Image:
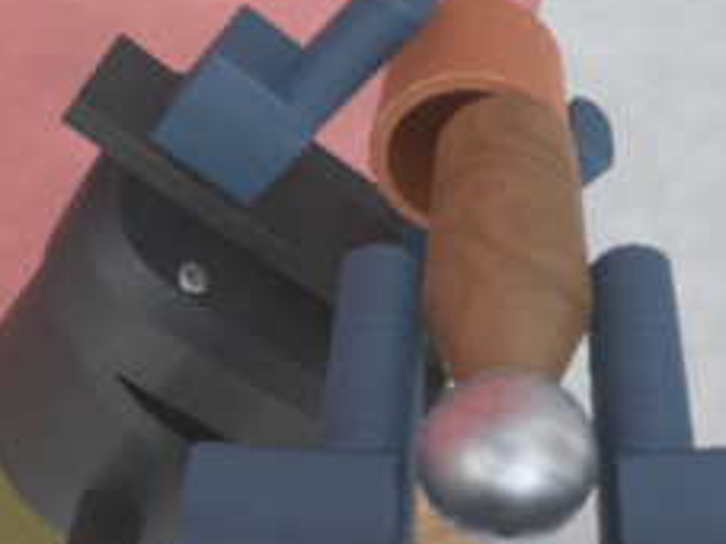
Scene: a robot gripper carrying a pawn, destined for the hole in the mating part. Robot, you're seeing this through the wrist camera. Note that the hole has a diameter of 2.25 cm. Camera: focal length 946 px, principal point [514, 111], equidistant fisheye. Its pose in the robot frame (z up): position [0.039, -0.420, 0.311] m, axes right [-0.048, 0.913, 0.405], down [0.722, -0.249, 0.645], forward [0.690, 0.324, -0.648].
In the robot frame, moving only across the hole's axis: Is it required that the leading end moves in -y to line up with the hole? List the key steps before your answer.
Move right ≈ -4.8 mm, along [-0.01, 0.91, 0.41]
Move away from the camera ≈ 2.5 mm, along [0.98, -0.07, 0.18]
y: -4.8 × 0.91 + 2.5 × -0.07 = -4.5 mm
Final answer: Yes
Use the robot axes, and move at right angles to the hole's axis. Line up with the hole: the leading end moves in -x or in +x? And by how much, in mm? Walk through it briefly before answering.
Move right ≈ -4.8 mm, along [-0.01, 0.91, 0.41]
Move away from the camera ≈ 2.5 mm, along [0.98, -0.07, 0.18]
x: -4.8 × -0.01 + 2.5 × 0.98 = 2.5 mm
Final answer: +x, 2.5 mm
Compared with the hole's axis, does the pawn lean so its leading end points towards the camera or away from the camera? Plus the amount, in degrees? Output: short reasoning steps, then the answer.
If it were straight, the pawn would be seen about 35° from end-on
It's seen about 33° from end-on
Its back end leans 35 - 33 = 2° towards the camera, so its leading end points away from the camera
Final answer: Away, 2 deg
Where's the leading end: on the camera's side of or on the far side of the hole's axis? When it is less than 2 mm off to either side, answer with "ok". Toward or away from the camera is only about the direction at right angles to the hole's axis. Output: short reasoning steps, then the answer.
Leading end at [506, 153], hole at [469, 161]
Gap along the axis ≈ 1.4 mm
Pushed straight in, it lands at [506, 147]
Its miss has a component of 15.6 px towards the camera
Scale that way ≈ 6.19 px/mm
Offset = 15.6 / 6.19 = 2.5 mm
Final answer: Camera's side
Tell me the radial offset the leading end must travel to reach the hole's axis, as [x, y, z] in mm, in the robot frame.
[2.5, -4.6, -1.5]
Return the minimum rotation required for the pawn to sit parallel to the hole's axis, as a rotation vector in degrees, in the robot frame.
[0, 1, 1]
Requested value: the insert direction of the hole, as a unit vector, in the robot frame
[0.20, 0.40, -0.89]
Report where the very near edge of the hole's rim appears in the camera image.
[471, 89]
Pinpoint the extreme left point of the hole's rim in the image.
[386, 159]
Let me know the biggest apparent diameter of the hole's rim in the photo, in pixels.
168 px
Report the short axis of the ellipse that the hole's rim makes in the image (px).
137 px
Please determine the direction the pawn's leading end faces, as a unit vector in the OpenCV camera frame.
[-0.01, -0.51, 0.86]
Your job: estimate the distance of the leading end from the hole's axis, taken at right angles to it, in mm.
5.5 mm
